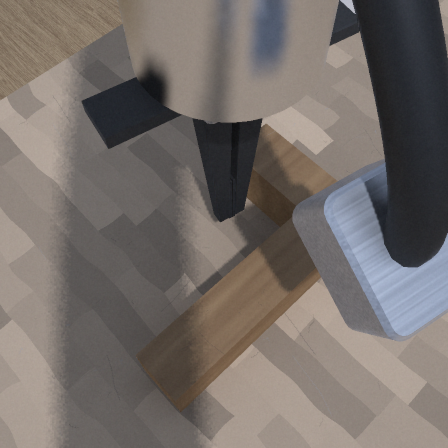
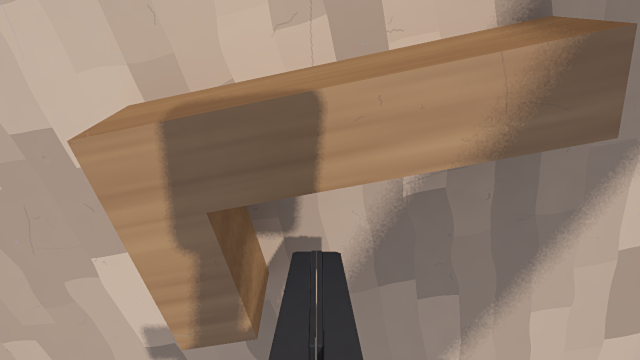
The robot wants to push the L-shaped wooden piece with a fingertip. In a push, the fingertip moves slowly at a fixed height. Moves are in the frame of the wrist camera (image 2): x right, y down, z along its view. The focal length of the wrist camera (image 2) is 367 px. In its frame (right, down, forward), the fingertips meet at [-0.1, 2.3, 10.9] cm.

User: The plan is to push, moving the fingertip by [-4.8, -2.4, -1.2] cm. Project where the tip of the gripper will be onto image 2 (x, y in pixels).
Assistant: [135, 175]

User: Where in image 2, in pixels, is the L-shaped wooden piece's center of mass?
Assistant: [297, 161]

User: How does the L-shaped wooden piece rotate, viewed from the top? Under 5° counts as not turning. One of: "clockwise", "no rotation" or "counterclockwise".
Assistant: clockwise
